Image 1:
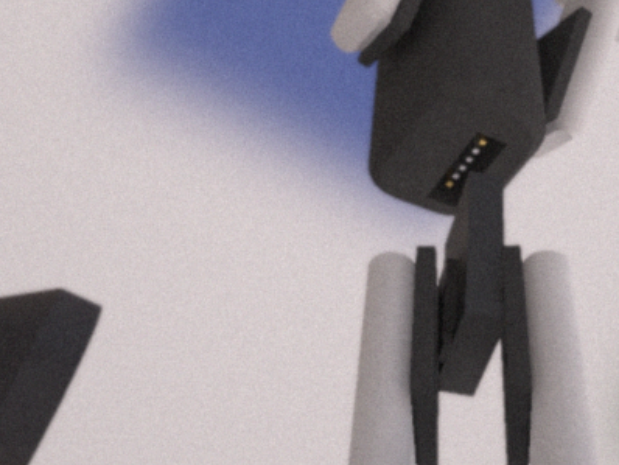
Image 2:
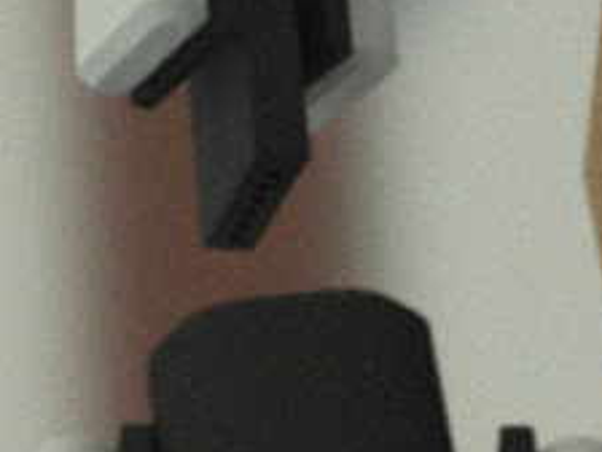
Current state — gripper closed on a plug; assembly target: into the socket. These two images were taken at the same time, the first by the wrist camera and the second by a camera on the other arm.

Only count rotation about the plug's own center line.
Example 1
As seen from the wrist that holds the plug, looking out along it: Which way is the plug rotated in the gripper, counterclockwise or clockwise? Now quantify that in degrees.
14 deg clockwise

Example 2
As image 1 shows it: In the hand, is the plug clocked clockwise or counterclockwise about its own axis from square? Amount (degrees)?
14 deg clockwise
